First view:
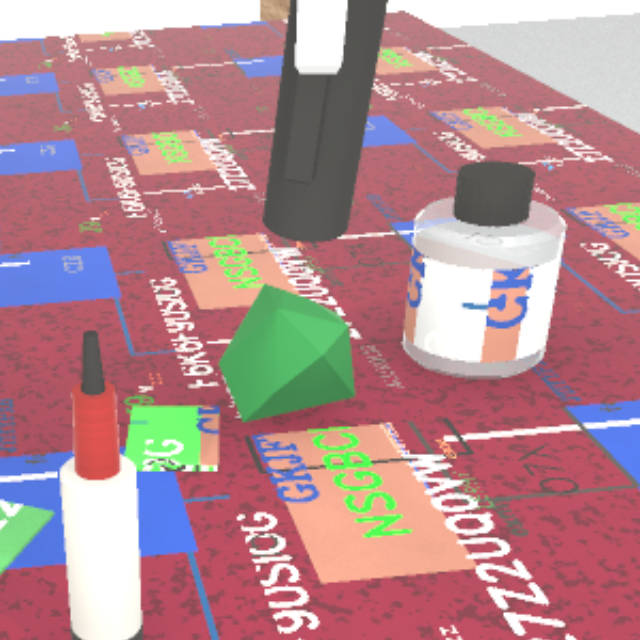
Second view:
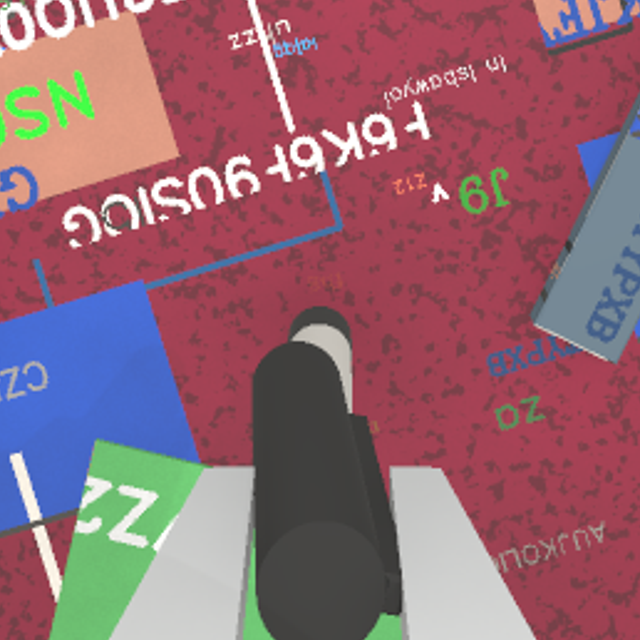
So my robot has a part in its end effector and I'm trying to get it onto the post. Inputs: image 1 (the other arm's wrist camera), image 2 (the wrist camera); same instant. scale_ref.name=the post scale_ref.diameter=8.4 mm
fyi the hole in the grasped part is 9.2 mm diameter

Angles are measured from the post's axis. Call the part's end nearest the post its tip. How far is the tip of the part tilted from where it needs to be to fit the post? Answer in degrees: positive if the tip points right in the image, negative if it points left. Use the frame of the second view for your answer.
-5°
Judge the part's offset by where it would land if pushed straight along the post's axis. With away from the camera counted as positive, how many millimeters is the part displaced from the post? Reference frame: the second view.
-35 mm
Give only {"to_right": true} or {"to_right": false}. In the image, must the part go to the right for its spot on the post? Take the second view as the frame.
{"to_right": true}
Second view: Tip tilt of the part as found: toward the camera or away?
As found, the tip is tilted 6° away from the camera.
